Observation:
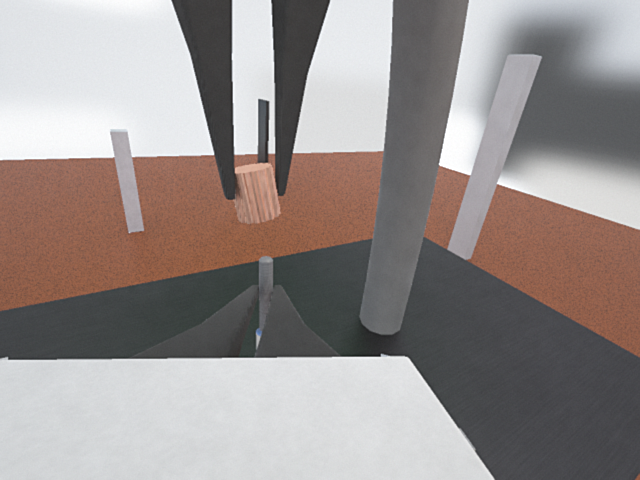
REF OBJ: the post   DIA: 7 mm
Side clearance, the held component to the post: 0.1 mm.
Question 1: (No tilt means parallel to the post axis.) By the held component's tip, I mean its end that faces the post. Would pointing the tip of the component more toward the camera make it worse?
No
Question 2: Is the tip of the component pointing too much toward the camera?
No
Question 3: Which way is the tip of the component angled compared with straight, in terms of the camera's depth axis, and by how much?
Away from the camera, 5.1°
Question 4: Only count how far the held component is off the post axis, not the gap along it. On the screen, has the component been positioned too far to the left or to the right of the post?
It has been positioned too far to the left.
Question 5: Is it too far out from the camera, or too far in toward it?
Too far out from the camera, 10.0 mm.
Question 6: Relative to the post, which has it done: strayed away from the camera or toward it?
away
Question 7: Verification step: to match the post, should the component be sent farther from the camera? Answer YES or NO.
NO
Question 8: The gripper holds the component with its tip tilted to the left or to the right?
The tip is tilted to the right.
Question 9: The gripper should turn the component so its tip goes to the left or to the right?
So the tip goes to the left.
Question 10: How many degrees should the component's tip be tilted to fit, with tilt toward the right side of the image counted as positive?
-10.5°
